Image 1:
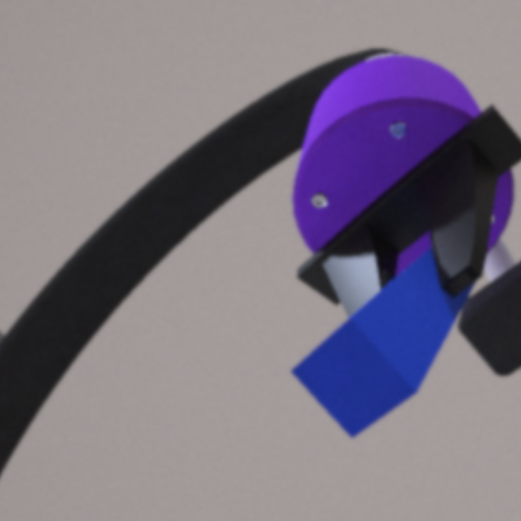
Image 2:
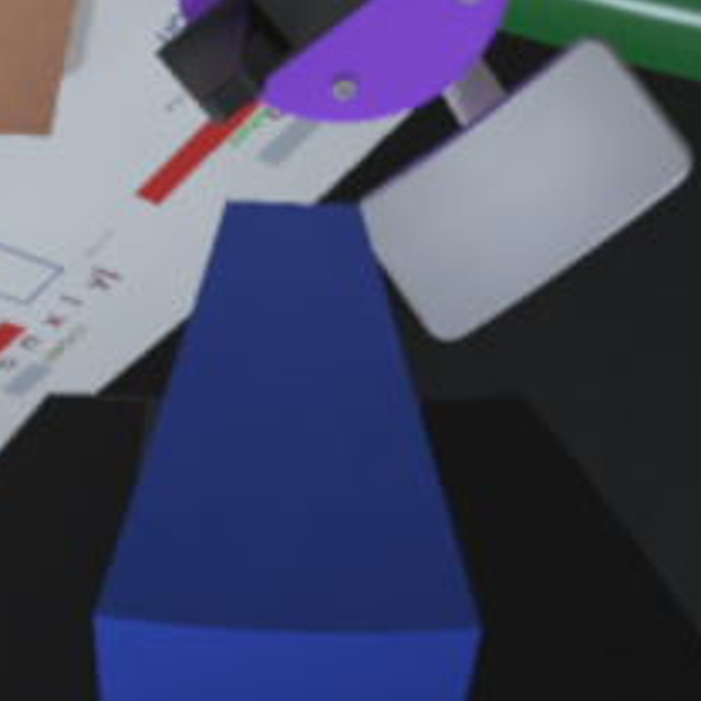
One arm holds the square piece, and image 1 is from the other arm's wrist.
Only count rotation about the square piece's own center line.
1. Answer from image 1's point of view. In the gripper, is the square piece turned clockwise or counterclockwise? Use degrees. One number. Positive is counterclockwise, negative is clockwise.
2
